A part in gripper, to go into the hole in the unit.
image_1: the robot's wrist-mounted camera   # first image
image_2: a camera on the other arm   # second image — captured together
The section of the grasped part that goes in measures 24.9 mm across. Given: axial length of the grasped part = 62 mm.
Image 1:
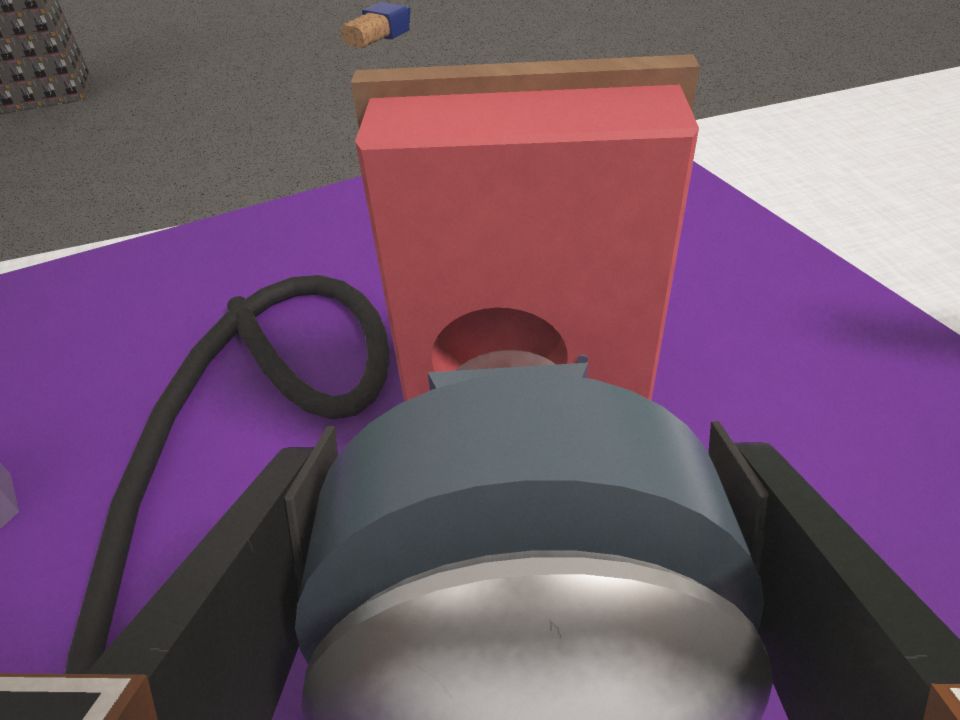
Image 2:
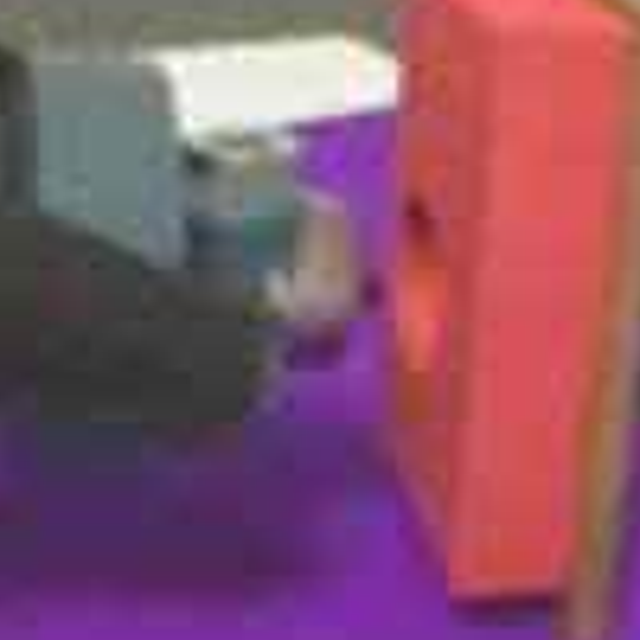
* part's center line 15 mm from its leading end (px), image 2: (233, 276)
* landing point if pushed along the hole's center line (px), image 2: (419, 279)
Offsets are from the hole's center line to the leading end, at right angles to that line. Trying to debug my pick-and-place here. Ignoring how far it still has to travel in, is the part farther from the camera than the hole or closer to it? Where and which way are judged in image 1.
Closer
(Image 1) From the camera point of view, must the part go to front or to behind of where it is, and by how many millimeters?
To behind, 1.4 mm
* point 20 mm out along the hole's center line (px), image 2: (281, 288)
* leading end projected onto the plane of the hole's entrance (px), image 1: (506, 354)
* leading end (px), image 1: (506, 402)
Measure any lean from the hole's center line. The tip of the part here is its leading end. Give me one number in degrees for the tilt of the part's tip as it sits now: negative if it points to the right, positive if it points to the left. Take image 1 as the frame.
+3°
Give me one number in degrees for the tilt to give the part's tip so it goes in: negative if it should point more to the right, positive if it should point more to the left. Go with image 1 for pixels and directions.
-3°
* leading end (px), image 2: (335, 281)
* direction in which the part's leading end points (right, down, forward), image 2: [0.94, 0.04, 0.34]
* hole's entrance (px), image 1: (499, 360)
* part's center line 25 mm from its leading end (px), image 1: (516, 512)
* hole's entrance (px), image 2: (417, 283)
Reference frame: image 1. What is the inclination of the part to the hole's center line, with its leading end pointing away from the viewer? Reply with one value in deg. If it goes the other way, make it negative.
+6
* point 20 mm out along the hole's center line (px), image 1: (498, 440)
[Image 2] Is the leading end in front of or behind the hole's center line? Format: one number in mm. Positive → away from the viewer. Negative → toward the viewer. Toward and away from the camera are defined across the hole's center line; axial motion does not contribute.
-1.8
